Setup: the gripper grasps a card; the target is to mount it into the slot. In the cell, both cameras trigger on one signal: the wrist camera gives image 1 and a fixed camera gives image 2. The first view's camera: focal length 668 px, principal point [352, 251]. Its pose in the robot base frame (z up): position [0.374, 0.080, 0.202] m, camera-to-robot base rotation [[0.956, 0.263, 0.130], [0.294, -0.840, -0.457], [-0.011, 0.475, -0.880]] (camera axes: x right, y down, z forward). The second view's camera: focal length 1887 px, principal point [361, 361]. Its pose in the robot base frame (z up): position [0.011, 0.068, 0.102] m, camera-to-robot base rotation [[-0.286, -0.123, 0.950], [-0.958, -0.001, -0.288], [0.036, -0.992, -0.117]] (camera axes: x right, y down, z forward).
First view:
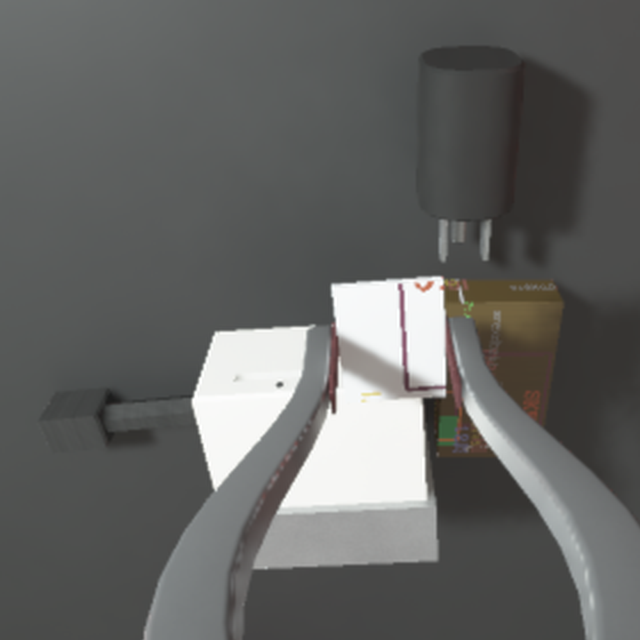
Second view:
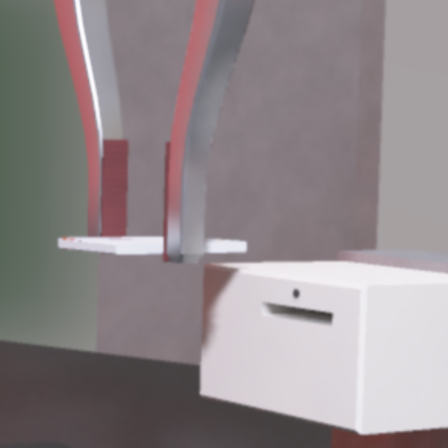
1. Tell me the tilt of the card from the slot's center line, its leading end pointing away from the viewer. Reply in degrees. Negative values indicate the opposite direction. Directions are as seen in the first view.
0
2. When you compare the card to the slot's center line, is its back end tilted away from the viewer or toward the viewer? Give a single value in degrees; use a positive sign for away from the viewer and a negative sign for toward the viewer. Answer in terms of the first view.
0
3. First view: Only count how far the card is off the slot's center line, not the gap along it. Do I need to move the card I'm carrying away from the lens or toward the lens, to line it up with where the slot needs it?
I need to move it away from the lens.
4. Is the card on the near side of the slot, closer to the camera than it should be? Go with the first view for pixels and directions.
Yes
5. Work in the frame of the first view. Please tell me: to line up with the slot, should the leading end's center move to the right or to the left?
left
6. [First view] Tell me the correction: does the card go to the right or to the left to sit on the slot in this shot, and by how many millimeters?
To the left, 27 millimeters
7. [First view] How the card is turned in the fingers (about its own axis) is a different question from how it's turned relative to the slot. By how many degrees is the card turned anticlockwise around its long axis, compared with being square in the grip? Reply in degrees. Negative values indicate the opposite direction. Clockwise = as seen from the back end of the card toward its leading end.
1
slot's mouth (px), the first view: [281, 374]
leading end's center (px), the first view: [395, 397]
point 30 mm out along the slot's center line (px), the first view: [264, 275]
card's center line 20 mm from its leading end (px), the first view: [390, 328]
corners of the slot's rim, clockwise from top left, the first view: [235, 374], [329, 368], [328, 375], [233, 381]
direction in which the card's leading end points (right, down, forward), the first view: [0.08, 0.88, 0.47]
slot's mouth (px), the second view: [296, 313]
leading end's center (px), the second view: [214, 244]
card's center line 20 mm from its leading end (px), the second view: [136, 245]
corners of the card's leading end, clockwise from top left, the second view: [184, 236], [246, 241], [246, 251], [184, 246]
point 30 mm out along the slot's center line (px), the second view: [174, 318]
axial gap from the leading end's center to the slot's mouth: 1 mm
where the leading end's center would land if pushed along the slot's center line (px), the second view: [219, 243]
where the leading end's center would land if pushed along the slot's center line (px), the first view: [395, 400]
